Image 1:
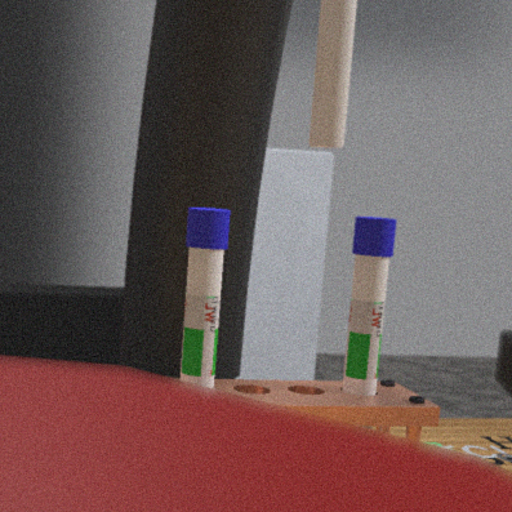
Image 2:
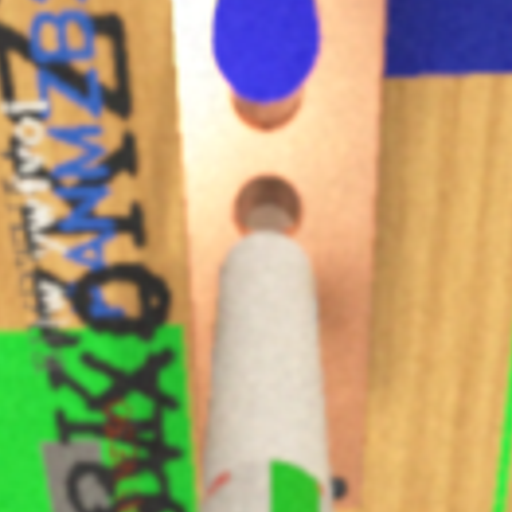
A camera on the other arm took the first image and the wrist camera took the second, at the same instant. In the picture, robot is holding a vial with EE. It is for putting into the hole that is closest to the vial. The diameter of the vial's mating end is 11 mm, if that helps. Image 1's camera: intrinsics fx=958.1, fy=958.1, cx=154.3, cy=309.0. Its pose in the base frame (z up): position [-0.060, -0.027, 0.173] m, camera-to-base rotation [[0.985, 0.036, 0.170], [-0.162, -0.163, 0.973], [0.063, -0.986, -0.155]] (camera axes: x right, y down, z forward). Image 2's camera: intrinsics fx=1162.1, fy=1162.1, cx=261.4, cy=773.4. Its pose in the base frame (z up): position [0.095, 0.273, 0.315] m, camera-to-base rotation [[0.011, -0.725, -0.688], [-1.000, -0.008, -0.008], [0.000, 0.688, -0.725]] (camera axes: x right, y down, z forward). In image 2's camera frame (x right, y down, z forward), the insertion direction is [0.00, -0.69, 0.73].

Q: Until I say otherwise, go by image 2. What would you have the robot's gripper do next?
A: Move the vial 0.6 mm toward the top of the picture. Then guide it straight in.
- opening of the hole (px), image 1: (306, 390)
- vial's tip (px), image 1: (325, 146)
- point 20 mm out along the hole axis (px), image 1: (311, 331)
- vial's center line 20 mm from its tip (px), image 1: (331, 83)
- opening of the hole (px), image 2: (265, 90)
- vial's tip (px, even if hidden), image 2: (265, 279)
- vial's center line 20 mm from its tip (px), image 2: (265, 353)
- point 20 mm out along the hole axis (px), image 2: (266, 125)
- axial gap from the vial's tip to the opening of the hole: 80.2 mm
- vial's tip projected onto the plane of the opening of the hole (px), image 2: (264, 94)
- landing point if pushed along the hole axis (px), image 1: (304, 390)
